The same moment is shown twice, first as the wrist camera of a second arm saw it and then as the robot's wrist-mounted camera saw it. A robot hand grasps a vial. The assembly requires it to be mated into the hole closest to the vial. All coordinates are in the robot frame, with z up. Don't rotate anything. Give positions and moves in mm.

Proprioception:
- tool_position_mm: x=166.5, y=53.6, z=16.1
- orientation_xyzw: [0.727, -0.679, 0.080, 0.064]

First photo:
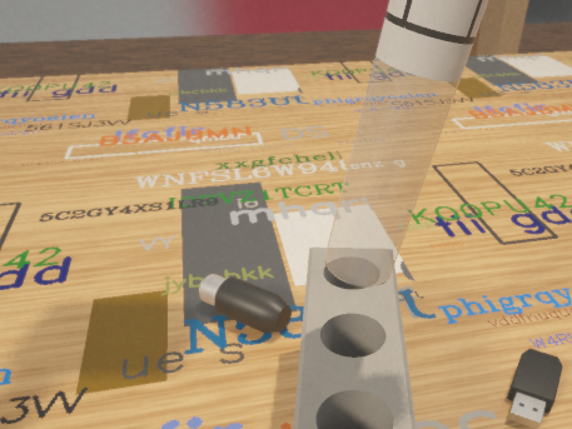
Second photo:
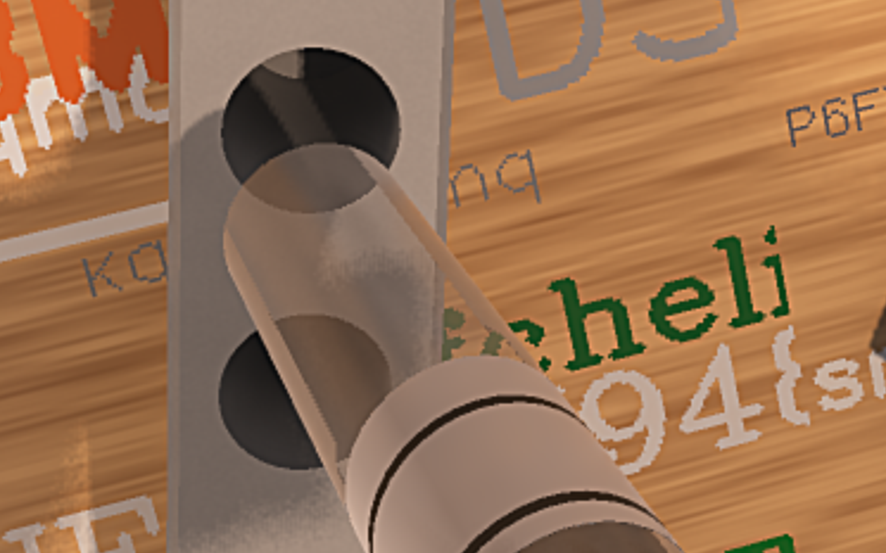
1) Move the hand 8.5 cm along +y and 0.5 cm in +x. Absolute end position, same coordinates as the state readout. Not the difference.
x=171.5, y=138.6, z=16.1

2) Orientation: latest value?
[0.727, -0.679, 0.080, 0.064]
